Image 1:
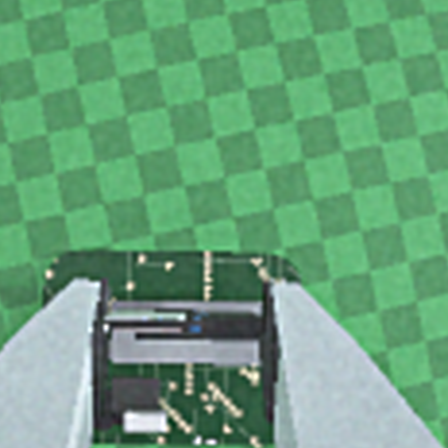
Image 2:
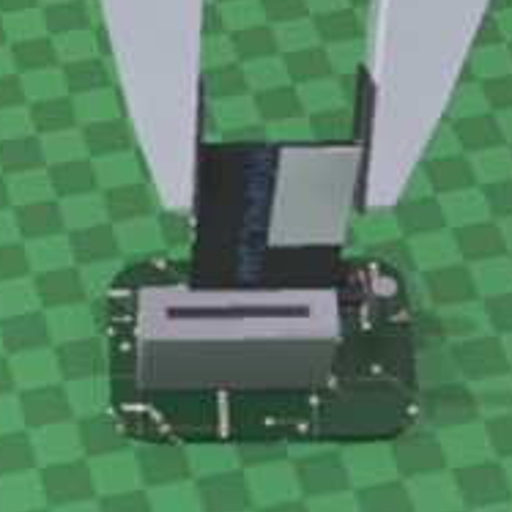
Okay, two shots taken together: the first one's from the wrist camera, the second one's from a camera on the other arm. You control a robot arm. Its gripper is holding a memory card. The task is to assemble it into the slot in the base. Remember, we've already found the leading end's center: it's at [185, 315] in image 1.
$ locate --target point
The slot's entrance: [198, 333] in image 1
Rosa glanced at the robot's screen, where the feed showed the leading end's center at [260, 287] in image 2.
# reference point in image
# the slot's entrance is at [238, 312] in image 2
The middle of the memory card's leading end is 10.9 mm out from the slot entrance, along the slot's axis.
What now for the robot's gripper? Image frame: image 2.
Shift the memory card 3.2 mm left and 3.4 mm away from the camera. Then push it straight in.
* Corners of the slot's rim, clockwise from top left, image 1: [134, 325], [262, 327], [262, 341], [134, 339]
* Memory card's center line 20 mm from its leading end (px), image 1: [185, 321]
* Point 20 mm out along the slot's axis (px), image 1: [200, 339]
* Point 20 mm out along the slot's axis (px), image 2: [247, 232]
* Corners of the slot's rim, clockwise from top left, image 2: [166, 306], [310, 304], [311, 317], [166, 319]
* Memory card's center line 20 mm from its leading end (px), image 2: [272, 201]
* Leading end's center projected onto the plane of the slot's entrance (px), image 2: [254, 329]
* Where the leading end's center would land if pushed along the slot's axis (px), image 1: [184, 313]
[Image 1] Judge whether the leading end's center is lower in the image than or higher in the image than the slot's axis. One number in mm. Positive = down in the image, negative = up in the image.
-3.9
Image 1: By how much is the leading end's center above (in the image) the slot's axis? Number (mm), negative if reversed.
3.9
